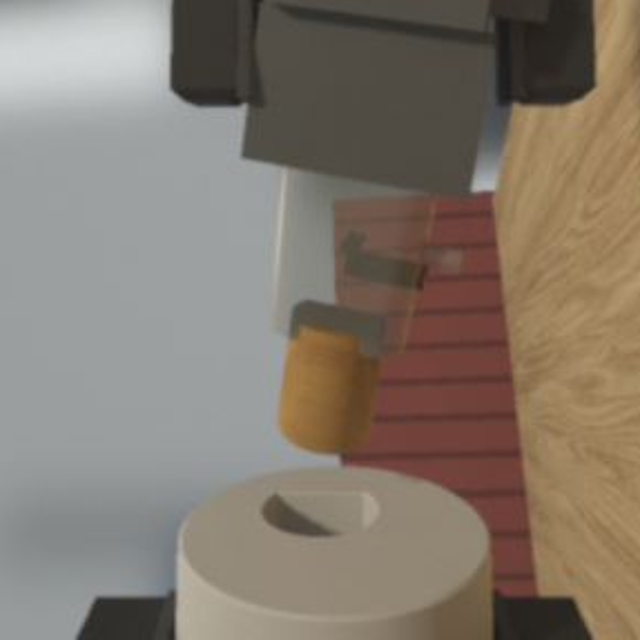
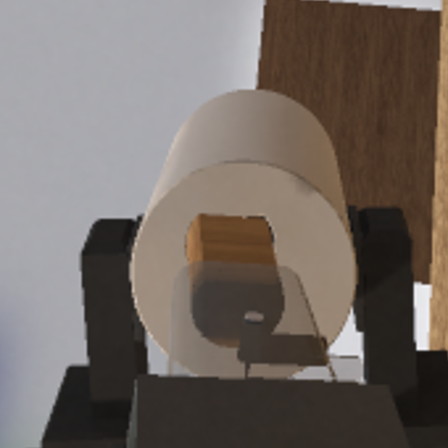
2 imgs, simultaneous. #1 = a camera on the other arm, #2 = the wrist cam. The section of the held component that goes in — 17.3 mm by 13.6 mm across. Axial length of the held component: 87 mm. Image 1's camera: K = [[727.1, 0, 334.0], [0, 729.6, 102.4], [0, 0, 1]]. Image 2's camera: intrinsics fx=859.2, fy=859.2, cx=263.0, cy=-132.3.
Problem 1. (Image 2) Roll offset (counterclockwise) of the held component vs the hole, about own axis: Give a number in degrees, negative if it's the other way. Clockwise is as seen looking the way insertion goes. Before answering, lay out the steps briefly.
Across its tip, its midline runs from (189, 233) to (266, 238)
Matched to the hole, that would run from (188, 240) to (266, 231)
So it's rolled about 12° clockwise
Answer: -12
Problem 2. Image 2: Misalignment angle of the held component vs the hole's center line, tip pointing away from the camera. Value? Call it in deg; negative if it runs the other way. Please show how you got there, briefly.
Tip at (228, 236)
50 mm back along its center line: (258, 436)
If it were straight, that would be at (208, 377)
The difference has a component of 57.1 px farther from the camera
At about 6.62 px/mm, that's 57.1 / 6.62 = 8.6 mm
Its tail end leans asin(8.6 / 50) = 10° that way, so its tip points closer to the camera
Answer: -10
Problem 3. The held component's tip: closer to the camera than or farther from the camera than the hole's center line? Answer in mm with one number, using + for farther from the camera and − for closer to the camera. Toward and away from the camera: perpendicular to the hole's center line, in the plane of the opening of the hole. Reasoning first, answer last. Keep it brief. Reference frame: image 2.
Image 2: tip at (228, 236), hole at (230, 245)
Image 1: tip at (323, 428), hole at (320, 508)
Let g be the gap along the axis, d the offset away from image 2's camera, and s the offset to the right in image 2
s ≈ -0.9 mm
In image 2 it looks -1.7 mm out along the axis: 0.4 g + 0.92 d = -1.7
In image 1 it looks 12.8 mm out along the axis: 0.92 g - 0.39 d - 0.08 s = 12.8
Solving: g = 11.0 mm, d = -6.6 mm
Answer: -6.6
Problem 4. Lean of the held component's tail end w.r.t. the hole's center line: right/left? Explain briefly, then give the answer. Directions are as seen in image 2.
Tip at (228, 236)
50 mm back along its center line: (258, 436)
If it were straight, that would be at (208, 377)
The difference has a component of 57.3 px right
At about 6.62 px/mm, that's 57.3 / 6.62 = 8.7 mm
Its tail end leans asin(8.7 / 50) = 10° that way, so its tip points left
Answer: Right
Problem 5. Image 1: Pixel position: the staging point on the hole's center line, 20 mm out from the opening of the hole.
(320, 387)
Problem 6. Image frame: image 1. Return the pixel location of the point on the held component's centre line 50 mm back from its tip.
(361, 161)
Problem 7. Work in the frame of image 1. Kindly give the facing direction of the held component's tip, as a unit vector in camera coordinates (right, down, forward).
[-0.14, 0.99, 0.10]
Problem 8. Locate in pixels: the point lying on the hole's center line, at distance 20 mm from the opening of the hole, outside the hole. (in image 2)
(225, 289)
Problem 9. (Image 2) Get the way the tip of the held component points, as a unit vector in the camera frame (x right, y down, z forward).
[-0.13, -0.19, 0.97]
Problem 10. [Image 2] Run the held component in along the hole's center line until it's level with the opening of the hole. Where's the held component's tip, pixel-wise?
(230, 215)
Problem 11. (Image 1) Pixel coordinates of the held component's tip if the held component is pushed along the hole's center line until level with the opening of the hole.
(322, 491)
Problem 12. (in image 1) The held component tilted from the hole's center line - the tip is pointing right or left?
Left
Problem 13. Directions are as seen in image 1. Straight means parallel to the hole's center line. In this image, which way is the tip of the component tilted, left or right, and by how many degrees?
Left, 8 degrees
